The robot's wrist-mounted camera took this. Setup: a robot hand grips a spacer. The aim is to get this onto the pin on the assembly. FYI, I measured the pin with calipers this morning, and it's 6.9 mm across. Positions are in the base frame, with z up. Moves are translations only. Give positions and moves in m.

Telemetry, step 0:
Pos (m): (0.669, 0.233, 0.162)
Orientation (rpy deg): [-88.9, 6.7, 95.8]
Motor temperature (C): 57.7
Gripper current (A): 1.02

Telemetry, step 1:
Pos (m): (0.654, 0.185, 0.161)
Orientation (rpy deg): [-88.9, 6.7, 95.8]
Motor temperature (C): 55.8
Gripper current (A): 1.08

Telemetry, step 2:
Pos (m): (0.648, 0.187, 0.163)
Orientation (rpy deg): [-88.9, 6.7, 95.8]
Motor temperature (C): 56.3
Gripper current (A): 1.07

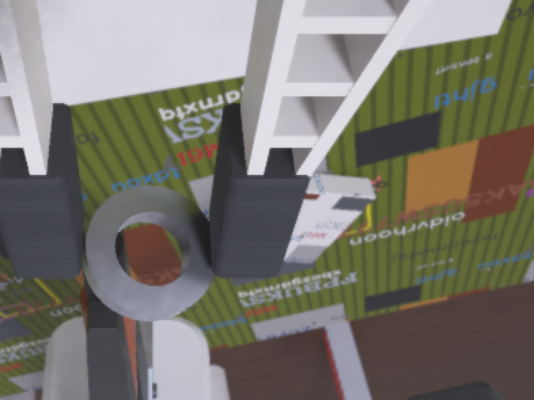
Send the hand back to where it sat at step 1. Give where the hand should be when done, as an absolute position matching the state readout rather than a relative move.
(0.654, 0.185, 0.161)
